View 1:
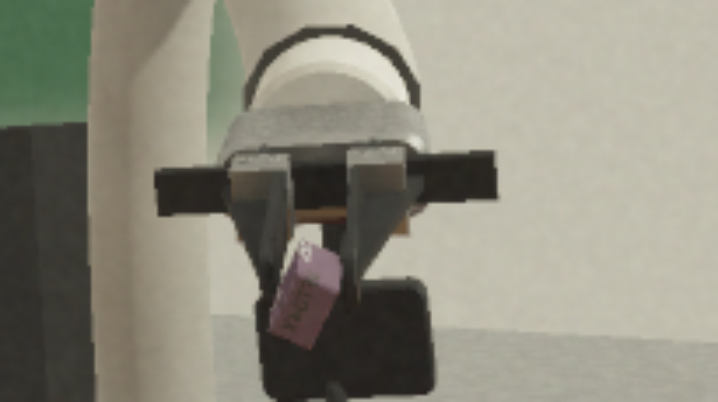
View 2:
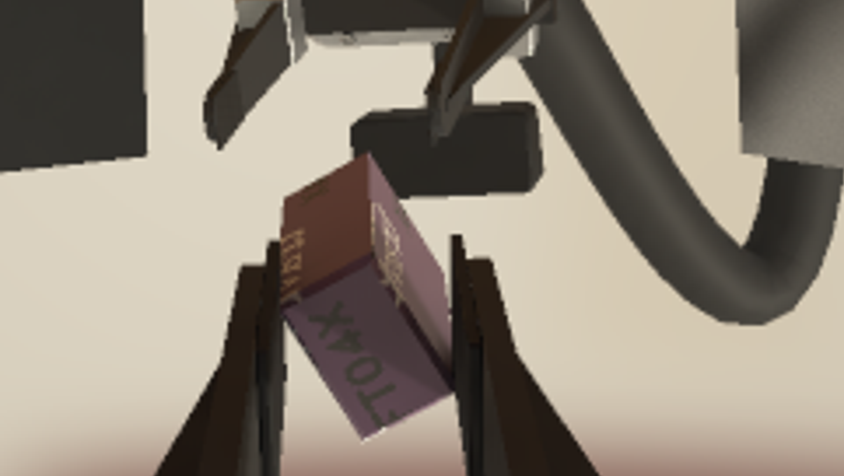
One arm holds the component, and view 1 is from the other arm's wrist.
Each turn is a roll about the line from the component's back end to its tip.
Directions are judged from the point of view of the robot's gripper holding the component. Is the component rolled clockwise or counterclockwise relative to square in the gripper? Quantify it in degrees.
counterclockwise, 29 degrees

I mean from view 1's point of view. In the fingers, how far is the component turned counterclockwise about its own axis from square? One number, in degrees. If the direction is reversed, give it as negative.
-29

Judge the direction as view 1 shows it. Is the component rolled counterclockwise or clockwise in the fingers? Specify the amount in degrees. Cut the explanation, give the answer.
clockwise, 29 degrees

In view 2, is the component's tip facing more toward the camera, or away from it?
away
